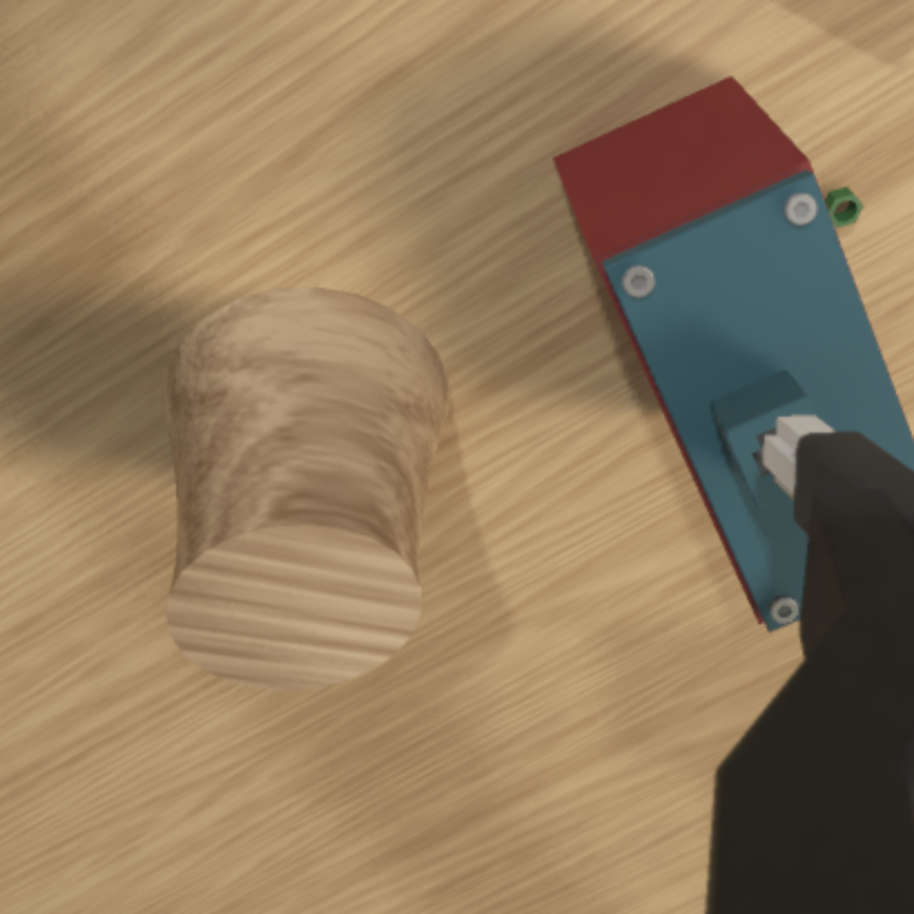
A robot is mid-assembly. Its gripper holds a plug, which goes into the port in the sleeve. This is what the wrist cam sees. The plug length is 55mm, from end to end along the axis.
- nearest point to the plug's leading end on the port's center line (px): [823, 517]

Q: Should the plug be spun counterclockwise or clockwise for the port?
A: Counterclockwise

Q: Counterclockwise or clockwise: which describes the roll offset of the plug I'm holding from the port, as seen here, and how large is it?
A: Clockwise, 24.7°.
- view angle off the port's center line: 27.9 deg

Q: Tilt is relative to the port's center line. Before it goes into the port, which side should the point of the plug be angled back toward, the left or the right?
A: It should be angled back toward the right.
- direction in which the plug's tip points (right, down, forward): [-0.14, -0.19, 0.97]
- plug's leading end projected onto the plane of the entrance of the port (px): [756, 392]
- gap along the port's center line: 28.0 mm
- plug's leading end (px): [793, 447]
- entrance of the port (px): [783, 453]

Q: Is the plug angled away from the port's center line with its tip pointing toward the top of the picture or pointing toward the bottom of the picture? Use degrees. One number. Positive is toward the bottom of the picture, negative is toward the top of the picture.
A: 4.7

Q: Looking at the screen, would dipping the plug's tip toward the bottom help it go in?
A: No
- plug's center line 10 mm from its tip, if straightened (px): [810, 472]

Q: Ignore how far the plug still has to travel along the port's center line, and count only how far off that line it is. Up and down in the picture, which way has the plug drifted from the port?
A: Up
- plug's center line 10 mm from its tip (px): [815, 467]
